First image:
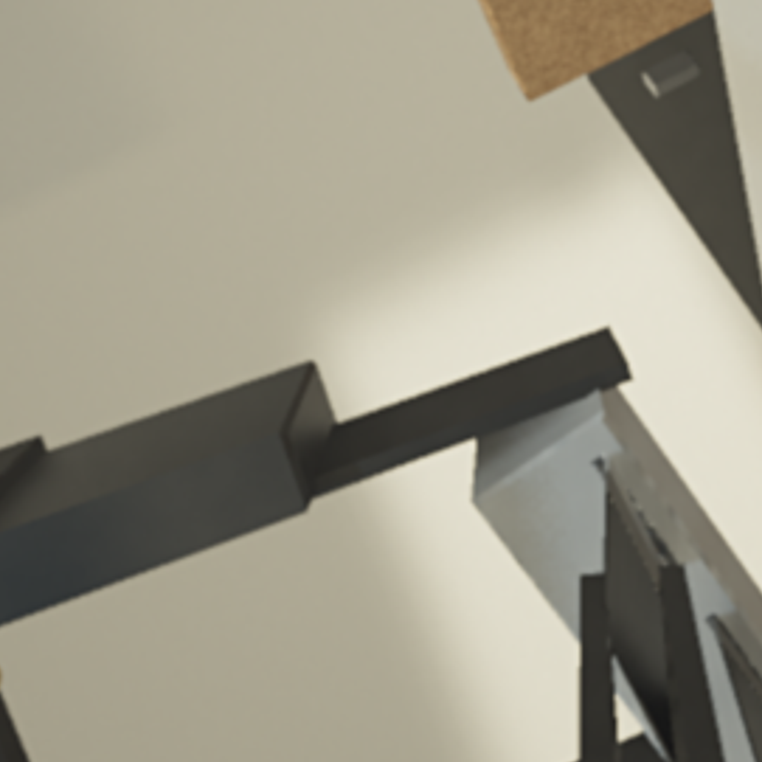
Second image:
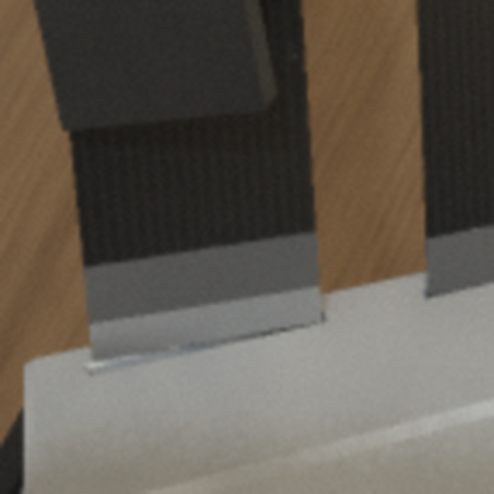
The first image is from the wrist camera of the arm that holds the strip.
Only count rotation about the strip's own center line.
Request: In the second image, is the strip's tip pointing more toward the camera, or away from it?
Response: Away
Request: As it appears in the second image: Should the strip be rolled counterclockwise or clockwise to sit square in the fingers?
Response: Clockwise
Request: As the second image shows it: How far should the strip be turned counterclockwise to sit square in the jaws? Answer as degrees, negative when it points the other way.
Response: -20.6
